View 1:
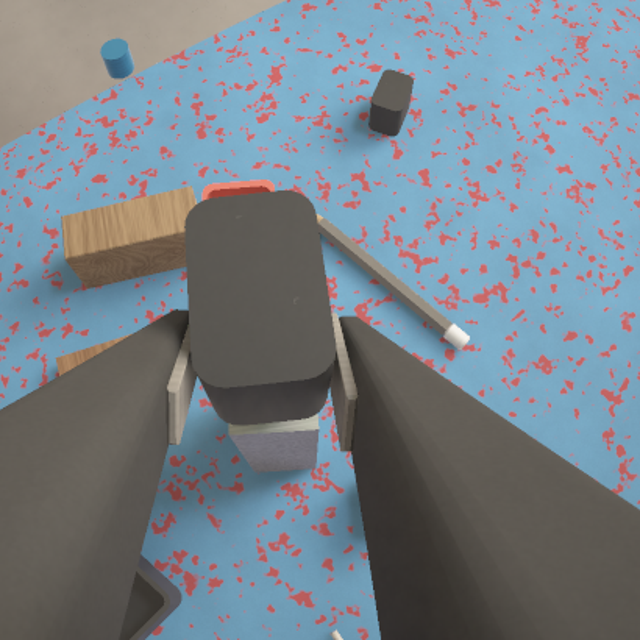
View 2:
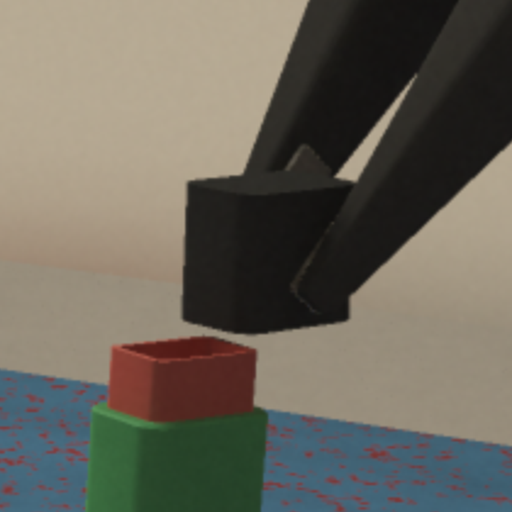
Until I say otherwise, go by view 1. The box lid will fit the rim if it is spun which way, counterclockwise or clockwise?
clockwise

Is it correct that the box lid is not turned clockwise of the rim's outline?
Yes

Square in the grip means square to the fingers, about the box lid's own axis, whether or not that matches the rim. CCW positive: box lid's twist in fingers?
+8°

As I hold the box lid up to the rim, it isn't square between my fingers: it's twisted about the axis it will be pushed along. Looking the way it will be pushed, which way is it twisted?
Counterclockwise

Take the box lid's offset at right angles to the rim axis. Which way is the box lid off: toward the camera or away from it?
Toward the camera, 23.3 mm.

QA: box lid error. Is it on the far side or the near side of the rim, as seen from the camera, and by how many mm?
Near side, 23.3 mm
